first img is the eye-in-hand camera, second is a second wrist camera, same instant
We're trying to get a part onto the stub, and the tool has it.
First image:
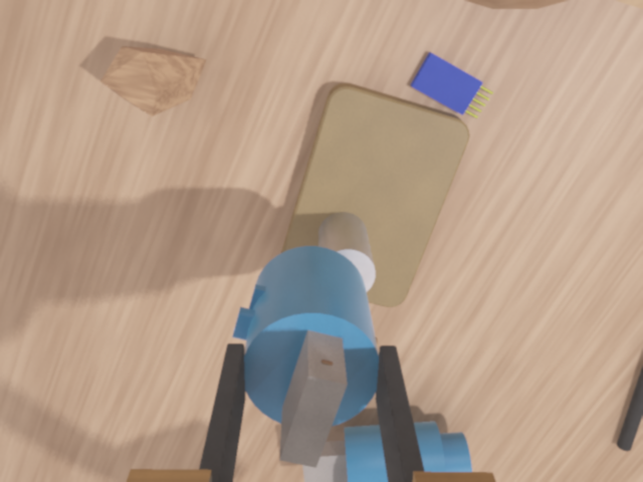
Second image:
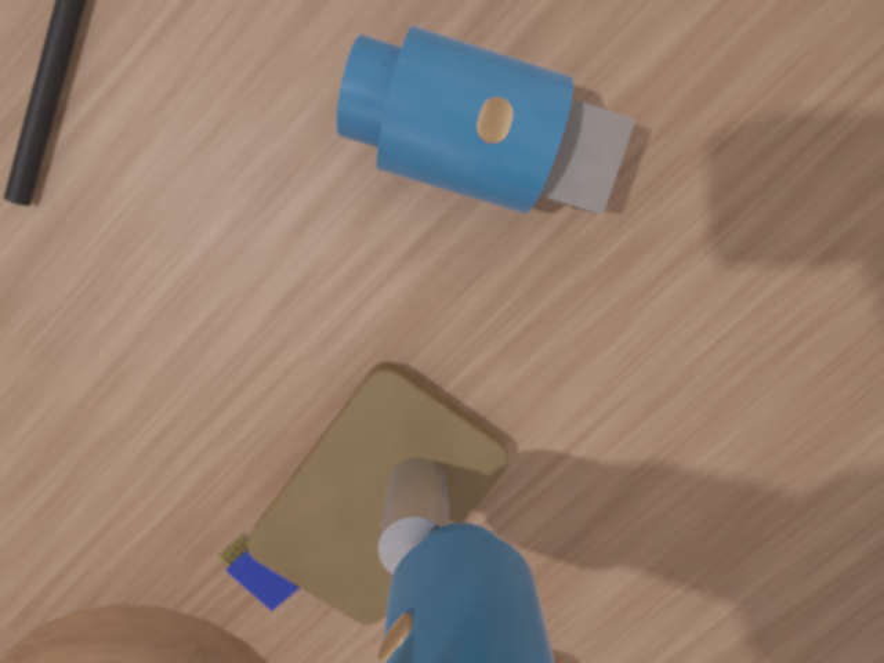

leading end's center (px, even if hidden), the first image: [309, 280]
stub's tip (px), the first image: [347, 274]
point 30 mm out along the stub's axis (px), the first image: [352, 320]
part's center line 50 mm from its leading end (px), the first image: [311, 365]
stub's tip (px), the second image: [414, 549]
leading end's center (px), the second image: [461, 564]
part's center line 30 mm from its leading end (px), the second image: [465, 653]
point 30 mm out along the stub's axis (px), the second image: [409, 633]
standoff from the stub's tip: 2 mm
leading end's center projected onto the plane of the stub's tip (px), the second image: [460, 560]
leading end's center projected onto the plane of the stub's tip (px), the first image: [309, 277]
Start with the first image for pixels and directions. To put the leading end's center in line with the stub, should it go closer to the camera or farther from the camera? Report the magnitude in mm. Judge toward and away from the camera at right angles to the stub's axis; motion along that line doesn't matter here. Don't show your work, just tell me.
0 mm
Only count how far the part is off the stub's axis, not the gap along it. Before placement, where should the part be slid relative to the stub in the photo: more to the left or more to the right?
It should be slid more to the right.
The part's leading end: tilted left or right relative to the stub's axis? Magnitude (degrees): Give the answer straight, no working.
left, 1°
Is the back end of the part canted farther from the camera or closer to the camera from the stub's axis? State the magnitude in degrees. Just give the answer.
closer, 1°
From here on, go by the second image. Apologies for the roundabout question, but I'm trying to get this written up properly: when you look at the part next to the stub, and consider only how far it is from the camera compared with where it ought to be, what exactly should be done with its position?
Move it closer to the camera
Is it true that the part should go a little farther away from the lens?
No
